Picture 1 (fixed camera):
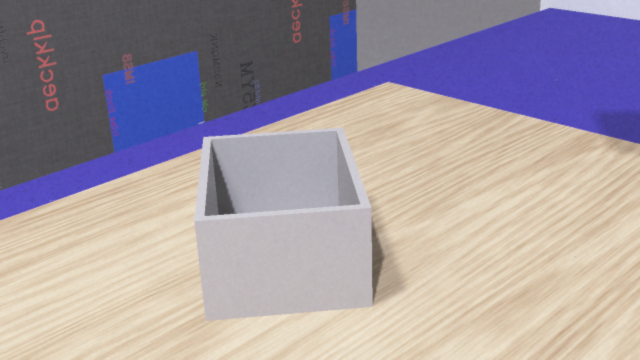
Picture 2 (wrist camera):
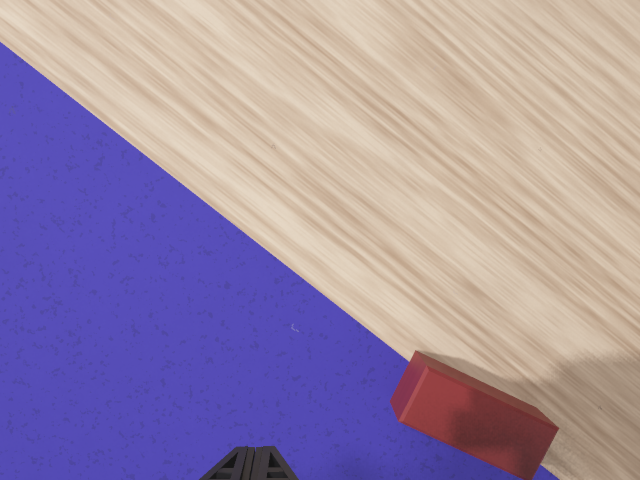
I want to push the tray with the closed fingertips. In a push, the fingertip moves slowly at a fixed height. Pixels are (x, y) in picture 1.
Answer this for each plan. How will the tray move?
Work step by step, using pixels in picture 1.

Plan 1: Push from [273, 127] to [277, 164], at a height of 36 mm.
Center of mass: [281, 224]
Looking along the push, its line passes 1 mm left of the center of mass.
That leaves almost no lever to turn it.
Answer: It slides along with almost no turn.
